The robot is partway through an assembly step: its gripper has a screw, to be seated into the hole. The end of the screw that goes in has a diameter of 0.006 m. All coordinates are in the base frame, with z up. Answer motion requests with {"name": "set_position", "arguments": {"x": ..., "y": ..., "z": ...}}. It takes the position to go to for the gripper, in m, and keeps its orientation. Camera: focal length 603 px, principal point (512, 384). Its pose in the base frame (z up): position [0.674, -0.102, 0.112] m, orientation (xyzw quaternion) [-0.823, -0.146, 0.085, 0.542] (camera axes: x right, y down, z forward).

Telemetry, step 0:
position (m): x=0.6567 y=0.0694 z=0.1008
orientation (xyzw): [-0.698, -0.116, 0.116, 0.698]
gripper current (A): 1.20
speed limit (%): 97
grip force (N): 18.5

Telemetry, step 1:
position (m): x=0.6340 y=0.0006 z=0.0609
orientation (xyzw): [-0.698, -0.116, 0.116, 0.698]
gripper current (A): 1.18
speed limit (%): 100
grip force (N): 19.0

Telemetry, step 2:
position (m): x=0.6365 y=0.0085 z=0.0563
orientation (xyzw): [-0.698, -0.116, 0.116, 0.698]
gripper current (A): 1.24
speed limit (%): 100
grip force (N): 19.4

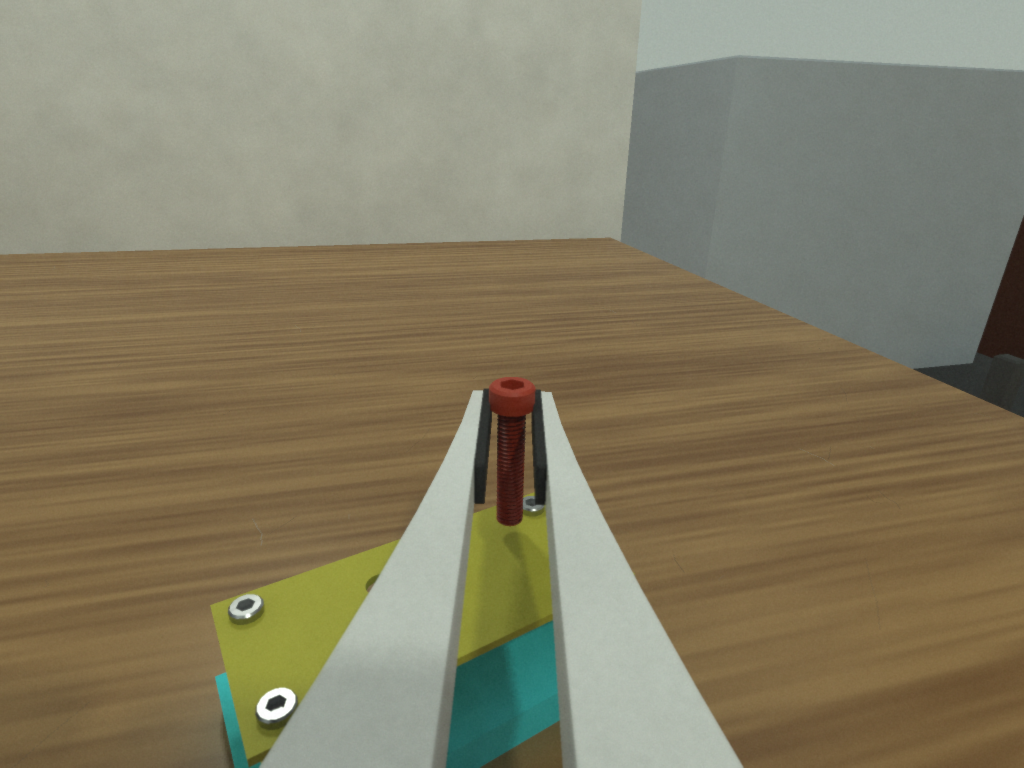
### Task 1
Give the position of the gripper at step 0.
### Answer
x=0.6567 y=0.0694 z=0.1008
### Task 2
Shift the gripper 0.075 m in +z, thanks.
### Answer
{"name": "set_position", "arguments": {"x": 0.6365, "y": 0.0085, "z": 0.1313}}
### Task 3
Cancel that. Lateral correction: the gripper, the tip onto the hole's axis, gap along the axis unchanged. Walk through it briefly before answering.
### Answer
Now at x=0.6365 y=0.0085 z=0.0563
Move by x=-0.0179 y=-0.0245 z=0.0000
x: 0.6365 - 0.0179 = 0.6186
y: 0.0085 - 0.0245 = -0.0160
z: 0.0563 + 0.0000 = 0.0563
Answer: {"name": "set_position", "arguments": {"x": 0.6186, "y": -0.0160, "z": 0.0563}}
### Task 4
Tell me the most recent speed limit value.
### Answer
100%
